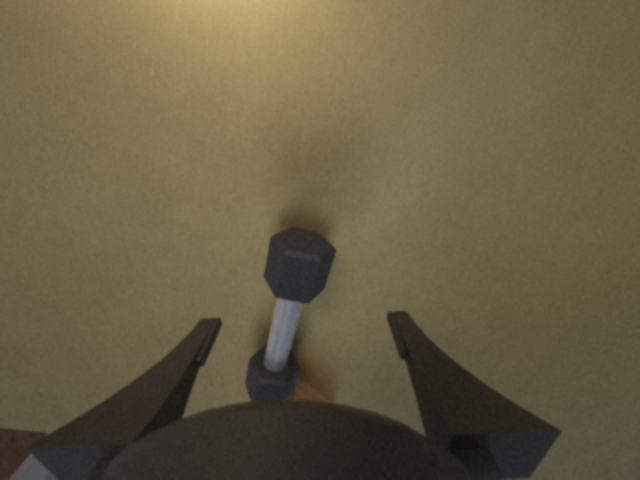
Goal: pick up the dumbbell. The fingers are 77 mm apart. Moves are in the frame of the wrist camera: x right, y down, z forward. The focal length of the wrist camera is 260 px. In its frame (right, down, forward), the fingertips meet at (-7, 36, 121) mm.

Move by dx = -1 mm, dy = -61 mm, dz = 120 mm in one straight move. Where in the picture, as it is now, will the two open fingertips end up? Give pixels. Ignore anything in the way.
(269, 215) and (352, 211)

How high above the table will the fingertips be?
-17 mm

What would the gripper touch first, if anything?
The table
